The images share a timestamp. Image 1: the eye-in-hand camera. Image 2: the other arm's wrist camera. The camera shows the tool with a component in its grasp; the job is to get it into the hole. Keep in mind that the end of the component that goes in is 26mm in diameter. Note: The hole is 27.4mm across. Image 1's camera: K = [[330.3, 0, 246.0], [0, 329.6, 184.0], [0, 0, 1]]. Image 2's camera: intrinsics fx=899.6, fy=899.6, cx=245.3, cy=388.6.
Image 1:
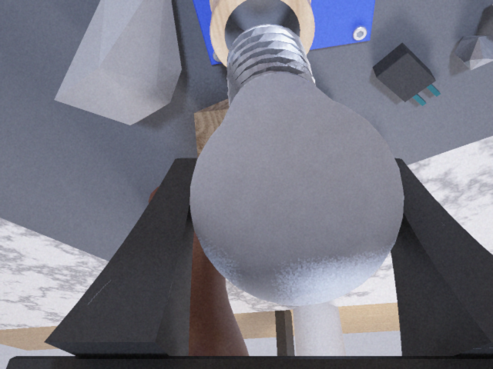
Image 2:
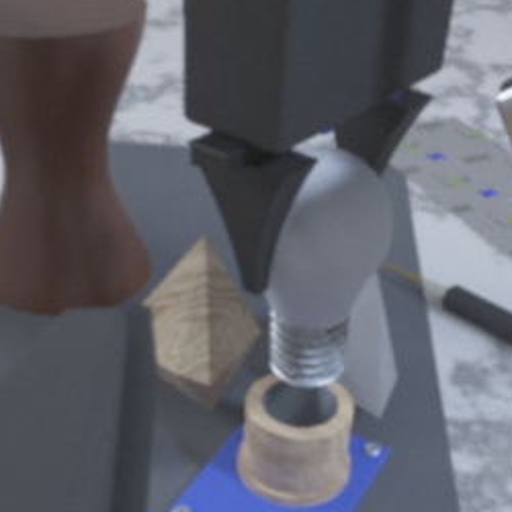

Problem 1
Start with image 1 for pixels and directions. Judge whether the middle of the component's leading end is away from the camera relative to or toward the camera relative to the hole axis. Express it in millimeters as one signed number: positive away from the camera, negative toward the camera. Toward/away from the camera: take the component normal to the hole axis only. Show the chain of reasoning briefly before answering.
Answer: Image 1: leading end at [265, 60], hole at [262, 36]
Image 2: leading end at [307, 364], hole at [300, 402]
Let g be the gap along the axis, d the offset away from image 1's camera, and s the offset to the right in image 1
s ≈ 0.5 mm
In image 1 it looks 7.4 mm out along the axis: 0.49 g + 0.87 d = 7.4
In image 2 it looks 13.2 mm out along the axis: 0.77 g + 0.28 d - 0.57 s = 13.2
Solving: g = 18.1 mm, d = -1.7 mm
So: -1.7

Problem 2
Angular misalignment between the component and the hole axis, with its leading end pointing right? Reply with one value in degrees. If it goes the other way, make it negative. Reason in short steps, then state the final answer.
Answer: Leading end at [265, 60]
50 mm back along its center line: [288, 181]
If it were straight, that would be at [272, 182]
The difference has a component of 16.8 px right
At about 4.26 px/mm, that's 16.8 / 4.26 = 3.9 mm
Its tail end leans asin(3.9 / 50) = 4° that way, so its leading end points left
So: -4

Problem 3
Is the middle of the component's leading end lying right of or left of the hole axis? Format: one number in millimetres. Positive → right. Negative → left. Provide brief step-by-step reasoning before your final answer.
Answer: Leading end at [265, 60], hole at [262, 36]
Gap along the axis ≈ 18.0 mm
Pushed straight in, it lands at [263, 31]
Its miss has a component of 1.5 px right
Scale that way ≈ 2.78 px/mm
Offset = 1.5 / 2.78 = 0.5 mm
So: +0.5

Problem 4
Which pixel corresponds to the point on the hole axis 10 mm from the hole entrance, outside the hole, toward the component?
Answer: [262, 51]

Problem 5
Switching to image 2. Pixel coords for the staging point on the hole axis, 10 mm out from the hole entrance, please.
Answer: [302, 380]

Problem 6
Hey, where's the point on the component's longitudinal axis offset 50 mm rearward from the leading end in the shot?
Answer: [314, 238]

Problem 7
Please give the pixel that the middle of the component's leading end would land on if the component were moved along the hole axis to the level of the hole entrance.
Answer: [303, 404]

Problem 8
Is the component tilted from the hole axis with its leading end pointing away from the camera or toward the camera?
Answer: away

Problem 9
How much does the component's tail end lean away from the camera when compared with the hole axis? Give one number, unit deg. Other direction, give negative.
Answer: -4

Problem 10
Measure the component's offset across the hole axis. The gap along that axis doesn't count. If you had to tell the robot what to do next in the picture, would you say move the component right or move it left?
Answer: I'd say move it left.
